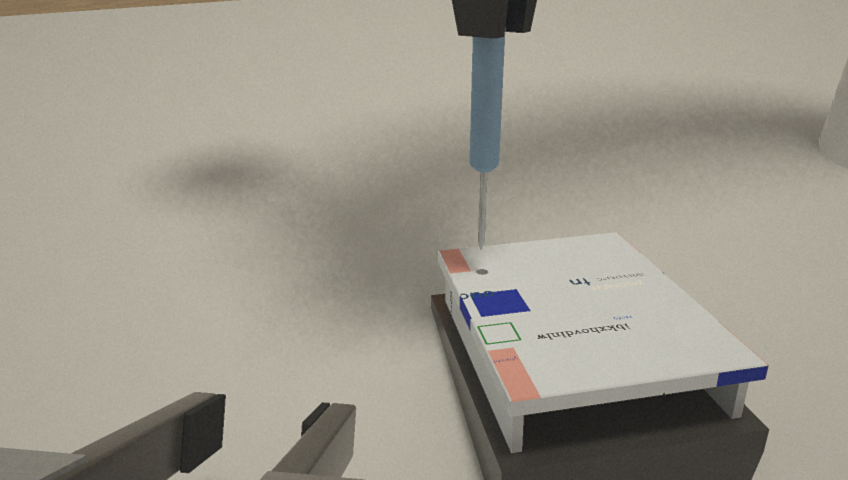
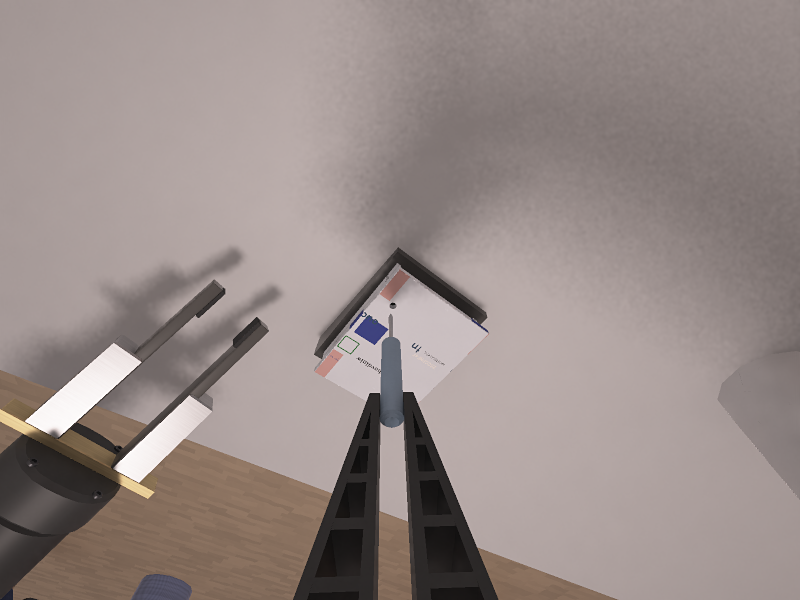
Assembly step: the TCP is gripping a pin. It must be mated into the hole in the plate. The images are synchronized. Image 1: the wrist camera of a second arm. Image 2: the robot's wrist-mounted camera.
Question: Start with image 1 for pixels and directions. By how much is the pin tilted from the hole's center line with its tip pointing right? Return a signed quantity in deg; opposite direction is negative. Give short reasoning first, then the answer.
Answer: Tip at (481, 250)
50 mm back along its center line: (486, 107)
If it were straight, that would be at (482, 106)
The difference has a component of 3.4 px right
At about 3.21 px/mm, that's 3.4 / 3.21 = 1.1 mm
Its rear end leans asin(1.1 / 50) = 1° that way, so its tip points left
=> -1

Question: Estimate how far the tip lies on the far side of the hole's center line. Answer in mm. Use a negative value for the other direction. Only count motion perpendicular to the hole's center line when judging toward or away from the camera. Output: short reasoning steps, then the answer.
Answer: Image 1: tip at (481, 250), hole at (482, 271)
Image 2: tip at (390, 313), hole at (392, 305)
Let g be the gap along the axis, d the offset away from image 1's camera, and s the offset to the right in image 1
s ≈ -0.5 mm
In image 1 it looks 7.5 mm out along the axis: 0.89 g + 0.46 d = 7.5
In image 2 it looks -1.4 mm across the axis (right is positive): 0.82 d + 0.58 s = -1.4
Solving: g = 9.1 mm, d = -1.4 mm
=> -1.4

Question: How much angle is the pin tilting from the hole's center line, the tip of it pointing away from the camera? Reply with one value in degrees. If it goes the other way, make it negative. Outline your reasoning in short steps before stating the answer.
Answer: Tip at (481, 250)
50 mm back along its center line: (486, 107)
If it were straight, that would be at (482, 106)
The difference has a component of 0.8 px toward the camera
At about 0.73 px/mm, that's 0.8 / 0.73 = 1.1 mm
Its rear end leans asin(1.1 / 50) = 1° that way, so its tip points away from the camera
=> 1
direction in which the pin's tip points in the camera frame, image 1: [0.01, 0.90, 0.44]
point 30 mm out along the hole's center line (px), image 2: (393, 331)
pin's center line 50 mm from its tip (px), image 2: (391, 367)
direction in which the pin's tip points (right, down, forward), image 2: [-0.03, -0.47, 0.88]
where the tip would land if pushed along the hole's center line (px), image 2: (390, 306)
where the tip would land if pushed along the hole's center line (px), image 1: (480, 273)

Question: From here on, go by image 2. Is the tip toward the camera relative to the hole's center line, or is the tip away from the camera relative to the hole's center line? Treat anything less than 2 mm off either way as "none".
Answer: none

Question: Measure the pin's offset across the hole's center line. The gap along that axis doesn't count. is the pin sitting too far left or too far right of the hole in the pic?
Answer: too far left

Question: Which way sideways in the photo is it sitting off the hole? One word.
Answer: left
